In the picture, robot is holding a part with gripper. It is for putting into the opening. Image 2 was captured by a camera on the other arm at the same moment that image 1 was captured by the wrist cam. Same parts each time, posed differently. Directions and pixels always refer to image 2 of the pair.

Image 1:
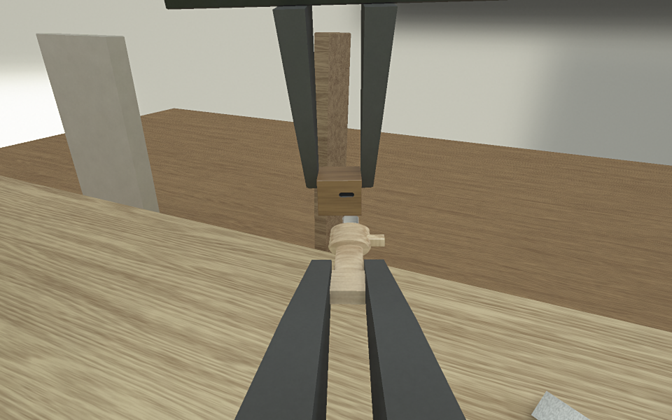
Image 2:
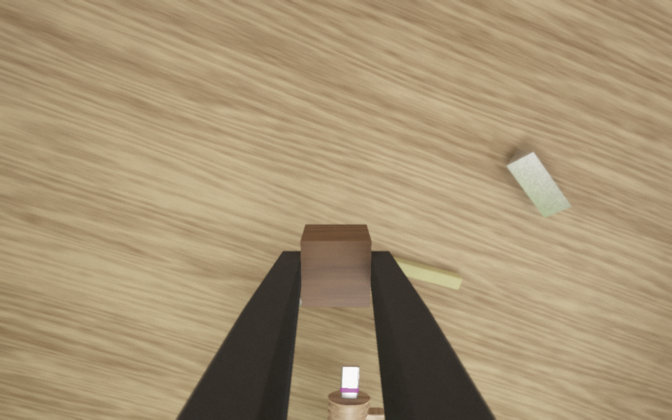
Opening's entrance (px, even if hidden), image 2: (346, 297)
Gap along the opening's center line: 26.2 mm

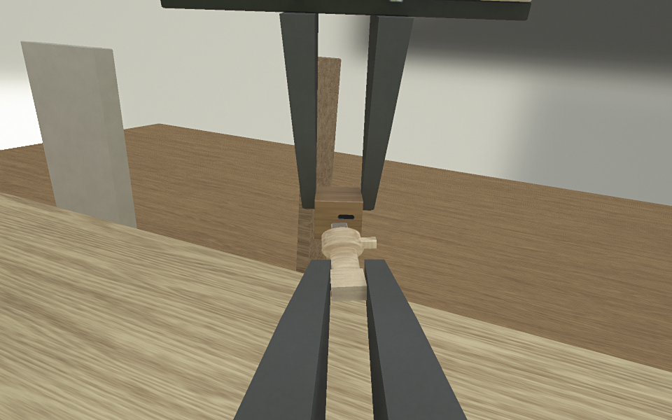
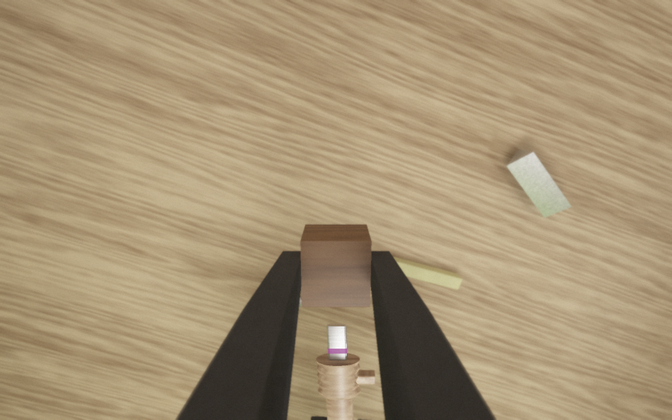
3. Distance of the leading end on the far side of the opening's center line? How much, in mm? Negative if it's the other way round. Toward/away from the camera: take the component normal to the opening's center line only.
-0.6
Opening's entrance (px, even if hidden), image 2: (346, 297)
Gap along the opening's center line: 10.1 mm

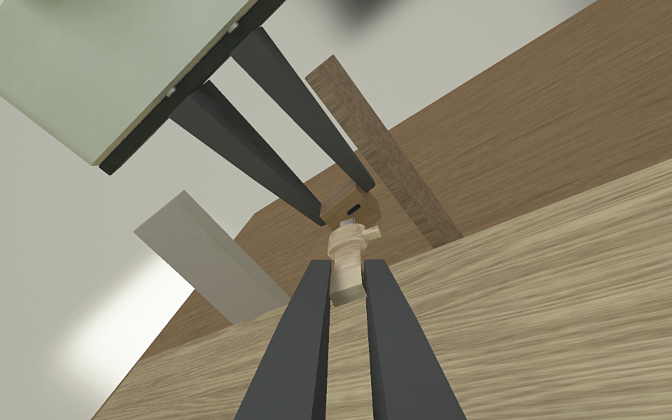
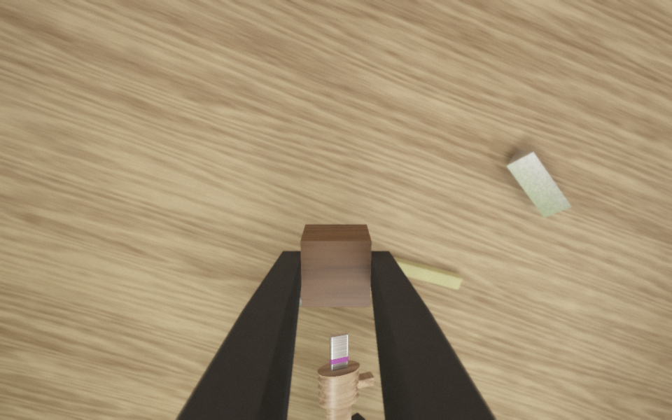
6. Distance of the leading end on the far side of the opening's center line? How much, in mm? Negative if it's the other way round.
-1.9
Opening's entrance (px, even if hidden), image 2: (346, 297)
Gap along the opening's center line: 12.9 mm
